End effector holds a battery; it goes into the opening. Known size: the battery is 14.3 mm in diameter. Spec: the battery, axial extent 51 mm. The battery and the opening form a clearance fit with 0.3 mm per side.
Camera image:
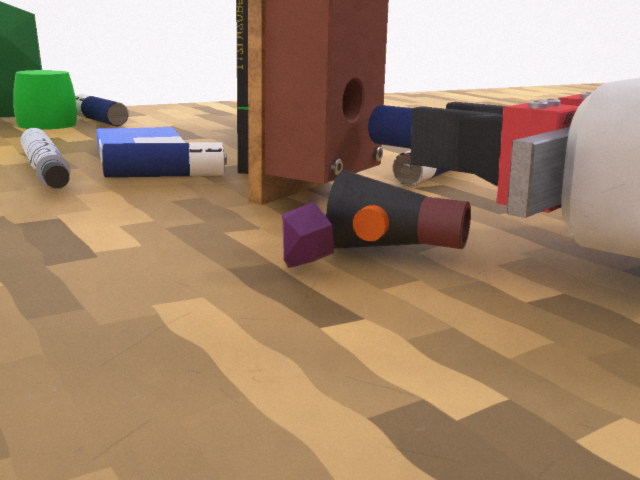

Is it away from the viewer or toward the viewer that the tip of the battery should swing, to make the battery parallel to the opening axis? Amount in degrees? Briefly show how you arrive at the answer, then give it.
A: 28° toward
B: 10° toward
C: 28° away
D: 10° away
Tip at [379, 124]
10 mm back along its center line: [401, 127]
If it were straight, that would be at [403, 127]
The difference has a component of 2.0 px toward the viewer
At about 1.19 px/mm, that's 2.0 / 1.19 = 1.7 mm
Its rear end leans asin(1.7 / 10) = 10° that way, so its tip points away from the viewer
Answer: B
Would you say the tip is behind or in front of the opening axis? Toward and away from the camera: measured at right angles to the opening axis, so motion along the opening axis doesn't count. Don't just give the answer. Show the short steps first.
Tip at [379, 124], opening at [353, 100]
Gap along the axis ≈ 6.7 mm
Pushed straight in, it lands at [363, 122]
Its miss has a component of 11.8 px away from the viewer
Scale that way ≈ 1.31 px/mm
Offset = 11.8 / 1.31 = 9.0 mm
Answer: Behind
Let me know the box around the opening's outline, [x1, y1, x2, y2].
[343, 79, 363, 121]
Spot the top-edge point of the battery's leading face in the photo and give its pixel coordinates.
[381, 104]
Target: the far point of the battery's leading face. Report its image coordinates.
[390, 125]
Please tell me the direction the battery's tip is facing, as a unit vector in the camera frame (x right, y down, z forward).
[-0.75, -0.20, 0.63]
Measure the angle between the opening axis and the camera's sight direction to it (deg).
61
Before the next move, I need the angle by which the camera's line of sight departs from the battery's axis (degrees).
53
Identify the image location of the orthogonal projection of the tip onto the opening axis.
[370, 102]
